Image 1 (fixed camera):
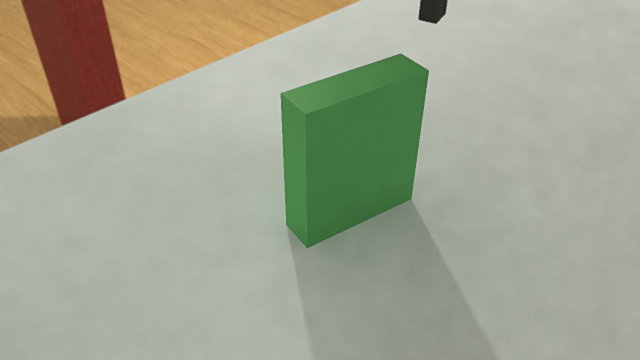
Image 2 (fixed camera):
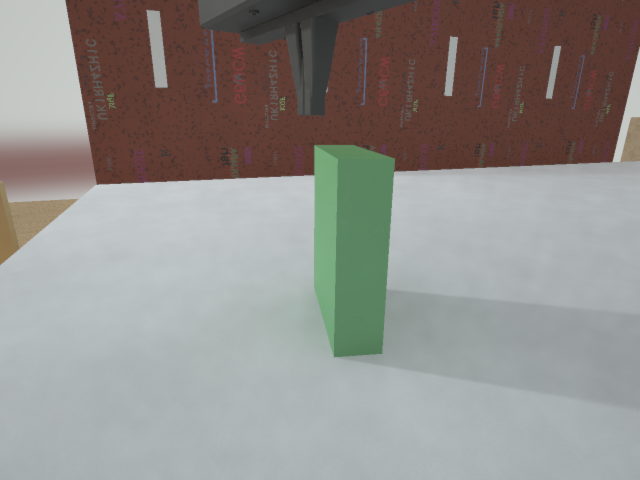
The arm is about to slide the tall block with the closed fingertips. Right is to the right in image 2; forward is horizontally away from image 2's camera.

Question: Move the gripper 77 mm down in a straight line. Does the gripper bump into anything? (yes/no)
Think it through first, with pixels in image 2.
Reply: Path of the gripper's tip: (311, 115) to (311, 253)
Height above the table: 91 mm to 14 mm
After 58 mm, the body of the gripper hits the tall block at (371, 152).
Answer: yes
